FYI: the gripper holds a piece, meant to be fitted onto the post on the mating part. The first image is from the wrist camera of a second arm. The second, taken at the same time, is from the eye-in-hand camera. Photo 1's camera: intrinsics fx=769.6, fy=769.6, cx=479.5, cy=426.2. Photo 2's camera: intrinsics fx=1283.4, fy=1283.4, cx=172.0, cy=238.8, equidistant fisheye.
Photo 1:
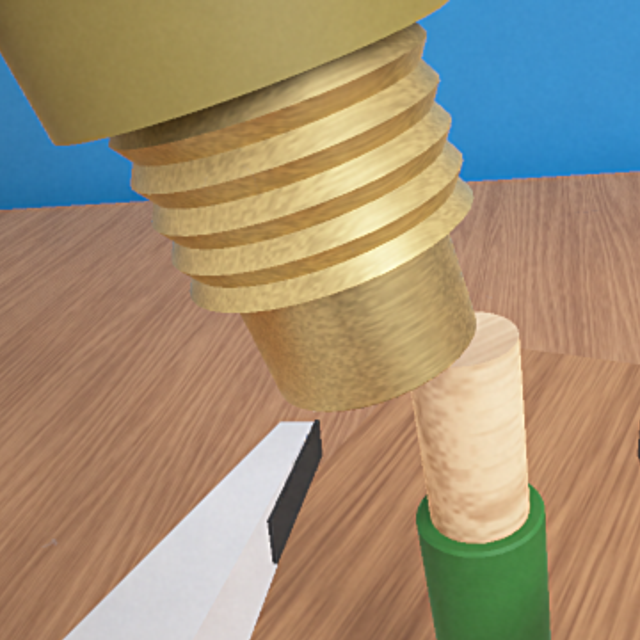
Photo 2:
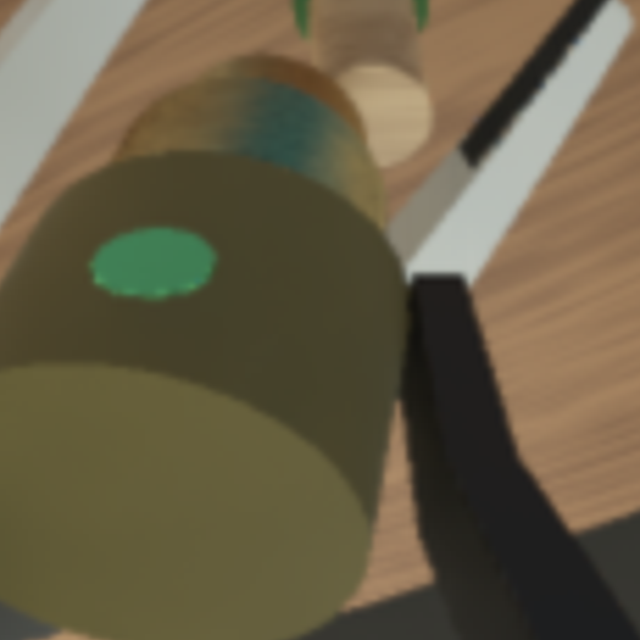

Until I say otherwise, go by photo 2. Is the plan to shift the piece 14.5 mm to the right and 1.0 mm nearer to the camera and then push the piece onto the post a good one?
No. Tilt the piece's tail end 9° to the right and 6° further from the camera, pivoting on its leading end. Then make that move, and slide it straight on.
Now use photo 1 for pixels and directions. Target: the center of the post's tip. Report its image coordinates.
(461,337)
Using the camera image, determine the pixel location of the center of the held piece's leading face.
(377,350)
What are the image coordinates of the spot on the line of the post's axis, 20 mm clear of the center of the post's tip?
(446,204)
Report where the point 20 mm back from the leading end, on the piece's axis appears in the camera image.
(320,210)
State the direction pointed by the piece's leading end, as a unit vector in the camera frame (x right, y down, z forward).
[0.27, 0.79, 0.56]
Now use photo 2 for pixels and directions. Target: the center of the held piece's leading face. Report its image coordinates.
(269,144)
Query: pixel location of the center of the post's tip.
(372,118)
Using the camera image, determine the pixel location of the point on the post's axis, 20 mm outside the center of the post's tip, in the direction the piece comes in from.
(380,203)
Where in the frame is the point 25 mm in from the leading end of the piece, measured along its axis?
(234,238)
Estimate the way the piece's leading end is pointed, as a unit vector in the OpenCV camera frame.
[0.24, -0.53, 0.82]
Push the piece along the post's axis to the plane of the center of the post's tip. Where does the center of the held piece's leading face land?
(270,127)
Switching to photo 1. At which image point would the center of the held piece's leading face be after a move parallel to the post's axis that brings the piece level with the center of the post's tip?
(382,377)
